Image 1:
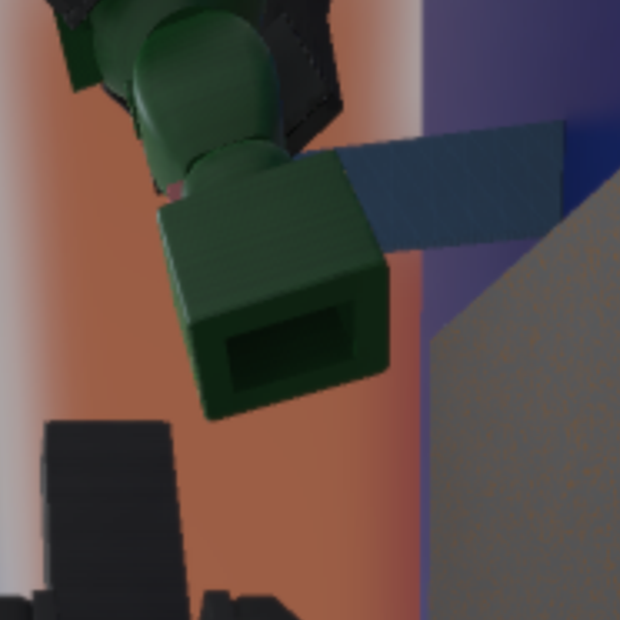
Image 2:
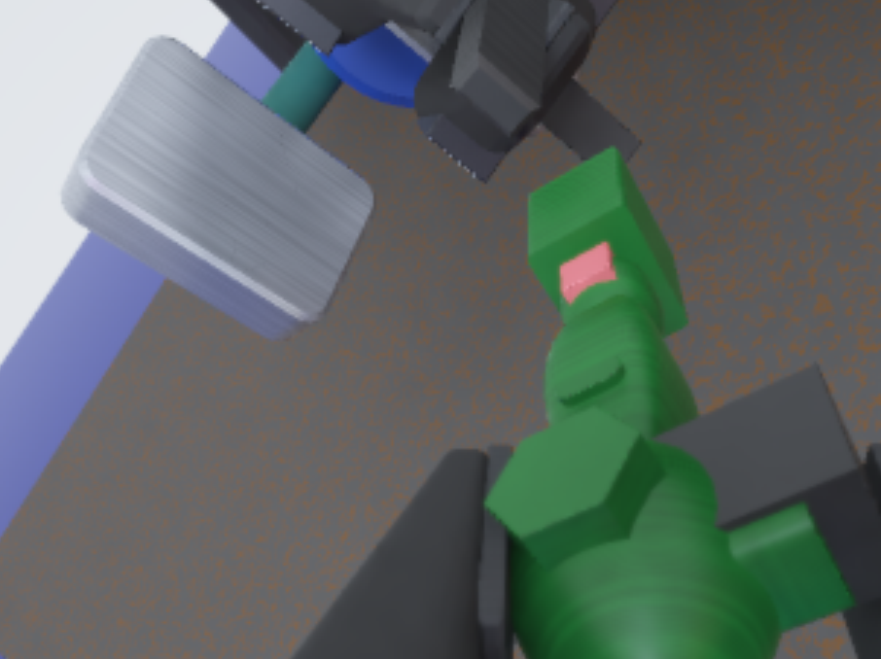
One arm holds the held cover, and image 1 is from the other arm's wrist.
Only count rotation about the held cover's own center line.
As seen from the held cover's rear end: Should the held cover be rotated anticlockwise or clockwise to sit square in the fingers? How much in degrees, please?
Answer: clockwise, 30°

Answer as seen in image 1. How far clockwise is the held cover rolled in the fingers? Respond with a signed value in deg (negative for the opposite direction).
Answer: 30
